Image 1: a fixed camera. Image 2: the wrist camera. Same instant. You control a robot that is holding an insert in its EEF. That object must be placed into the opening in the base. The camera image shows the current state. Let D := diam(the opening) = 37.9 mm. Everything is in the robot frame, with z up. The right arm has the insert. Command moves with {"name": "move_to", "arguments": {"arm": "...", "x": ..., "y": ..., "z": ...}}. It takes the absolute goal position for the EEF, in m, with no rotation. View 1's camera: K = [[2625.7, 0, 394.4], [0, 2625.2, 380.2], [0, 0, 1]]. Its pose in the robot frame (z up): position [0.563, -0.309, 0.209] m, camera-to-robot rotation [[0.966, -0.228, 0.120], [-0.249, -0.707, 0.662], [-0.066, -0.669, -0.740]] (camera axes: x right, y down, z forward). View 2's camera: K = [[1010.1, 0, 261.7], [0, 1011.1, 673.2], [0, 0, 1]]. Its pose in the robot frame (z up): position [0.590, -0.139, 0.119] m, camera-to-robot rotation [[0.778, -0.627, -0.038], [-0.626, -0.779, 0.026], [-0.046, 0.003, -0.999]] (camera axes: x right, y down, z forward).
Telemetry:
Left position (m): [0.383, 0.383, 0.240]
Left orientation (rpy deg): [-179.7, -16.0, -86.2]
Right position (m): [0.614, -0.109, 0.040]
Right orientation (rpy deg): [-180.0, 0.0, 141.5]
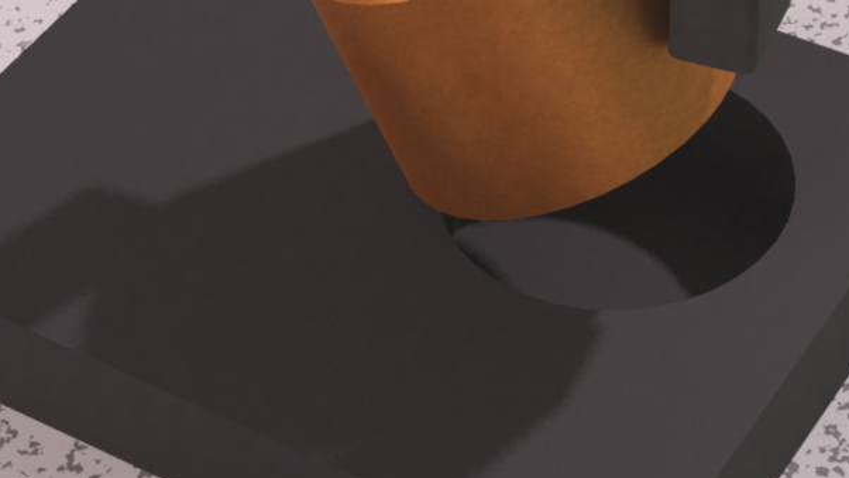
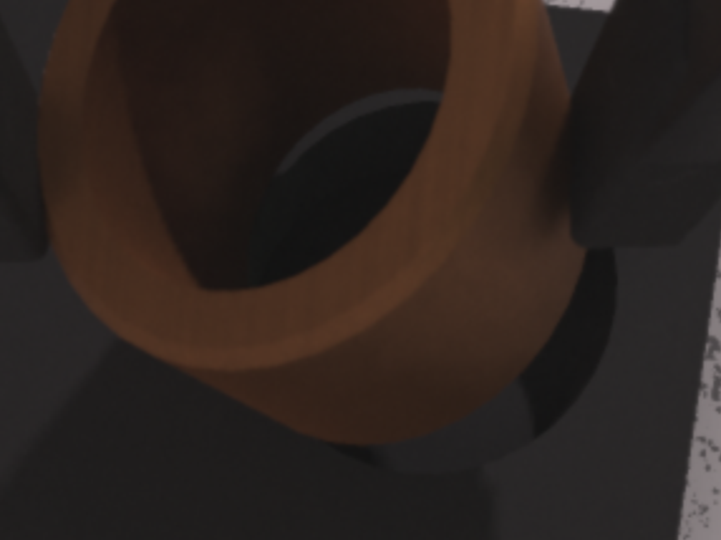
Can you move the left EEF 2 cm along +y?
{"name": "move_to", "arguments": {"arm": "left", "x": 0.383, "y": 0.403, "z": 0.240}}
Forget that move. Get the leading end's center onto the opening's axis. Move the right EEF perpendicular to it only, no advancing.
{"name": "move_to", "arguments": {"arm": "right", "x": 0.618, "y": -0.113, "z": 0.040}}
